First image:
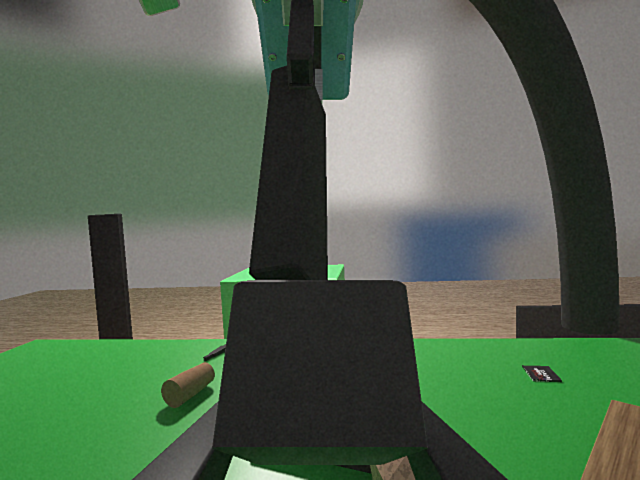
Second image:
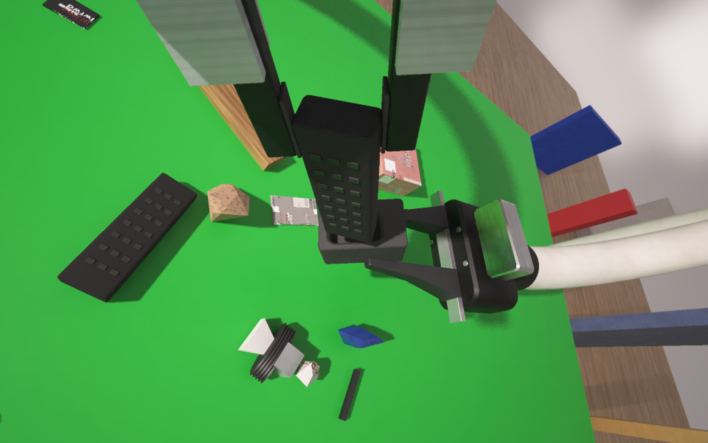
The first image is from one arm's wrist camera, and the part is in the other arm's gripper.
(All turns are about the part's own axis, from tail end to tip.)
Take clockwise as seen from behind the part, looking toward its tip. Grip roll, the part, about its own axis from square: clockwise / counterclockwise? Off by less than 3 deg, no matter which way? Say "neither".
Clockwise
